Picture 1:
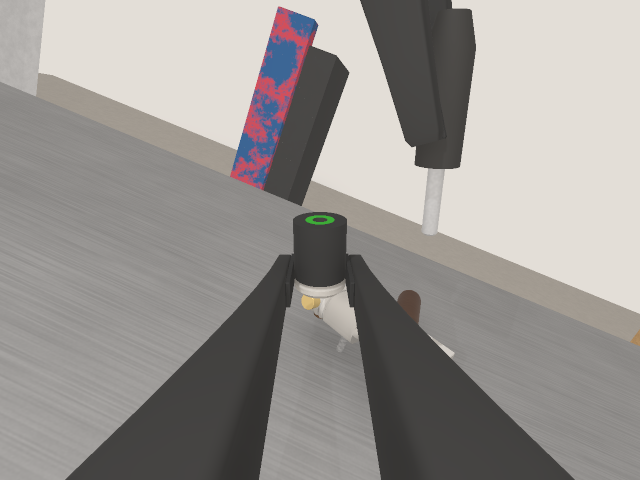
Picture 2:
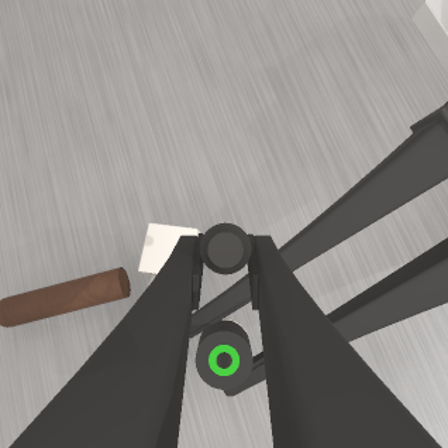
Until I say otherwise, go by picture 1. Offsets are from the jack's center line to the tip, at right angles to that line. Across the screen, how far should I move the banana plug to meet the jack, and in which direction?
30.9 mm to the left
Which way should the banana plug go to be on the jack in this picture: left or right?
left
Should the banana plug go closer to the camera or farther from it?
Farther
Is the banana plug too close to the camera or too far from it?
Too close
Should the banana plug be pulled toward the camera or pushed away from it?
pushed
